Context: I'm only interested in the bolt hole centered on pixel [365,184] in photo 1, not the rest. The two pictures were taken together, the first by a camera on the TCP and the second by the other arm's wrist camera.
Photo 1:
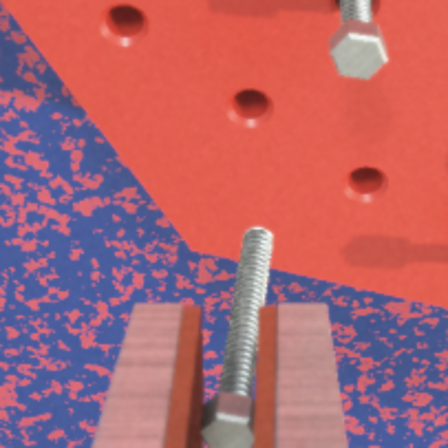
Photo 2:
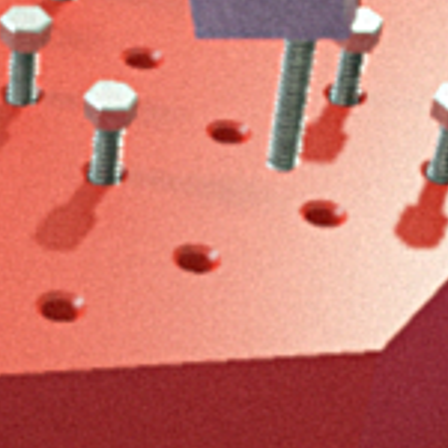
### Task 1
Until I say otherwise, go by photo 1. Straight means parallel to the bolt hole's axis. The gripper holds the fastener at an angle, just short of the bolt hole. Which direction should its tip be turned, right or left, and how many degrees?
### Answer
Left, 4.6 degrees
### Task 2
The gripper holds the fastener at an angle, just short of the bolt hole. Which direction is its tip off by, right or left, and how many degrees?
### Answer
Right, 4.6 degrees
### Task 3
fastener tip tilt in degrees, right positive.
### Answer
4.6
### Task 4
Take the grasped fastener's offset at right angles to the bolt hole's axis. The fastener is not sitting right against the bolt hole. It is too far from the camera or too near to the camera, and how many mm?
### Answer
Too near to the camera, by 5 mm.
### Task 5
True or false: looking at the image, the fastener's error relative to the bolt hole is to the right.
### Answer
False
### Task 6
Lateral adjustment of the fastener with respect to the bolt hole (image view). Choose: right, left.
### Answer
Right
